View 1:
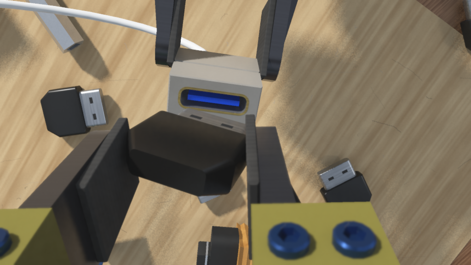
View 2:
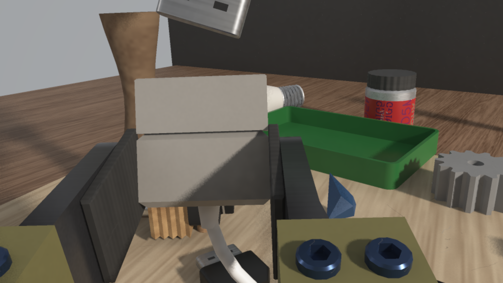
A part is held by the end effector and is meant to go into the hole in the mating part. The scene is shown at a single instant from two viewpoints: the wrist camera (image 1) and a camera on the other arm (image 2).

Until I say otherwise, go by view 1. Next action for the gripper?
Tilt the part's rear end 18° right and 8° to the far side, pivoting on its tip. Shift the part 1.3 mm left and 1.2 mm to the near side. Then guide it straight in.
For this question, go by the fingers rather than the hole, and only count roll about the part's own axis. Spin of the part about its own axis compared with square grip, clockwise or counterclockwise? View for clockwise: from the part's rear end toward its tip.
clockwise
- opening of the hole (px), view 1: [213, 101]
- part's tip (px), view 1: [216, 125]
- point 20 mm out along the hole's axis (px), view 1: [211, 132]
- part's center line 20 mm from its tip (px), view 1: [189, 150]
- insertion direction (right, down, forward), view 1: [-0.02, -0.49, 0.87]
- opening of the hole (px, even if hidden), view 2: [204, 80]
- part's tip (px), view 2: [198, 25]
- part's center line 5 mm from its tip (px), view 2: [203, 5]
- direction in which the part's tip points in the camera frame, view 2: [-0.29, 0.95, 0.13]
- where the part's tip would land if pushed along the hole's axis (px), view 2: [199, 81]
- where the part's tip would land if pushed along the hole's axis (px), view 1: [217, 105]
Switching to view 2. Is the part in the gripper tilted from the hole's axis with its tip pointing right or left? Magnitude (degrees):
18° left
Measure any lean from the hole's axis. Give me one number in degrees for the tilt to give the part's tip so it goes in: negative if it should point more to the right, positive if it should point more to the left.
-18°
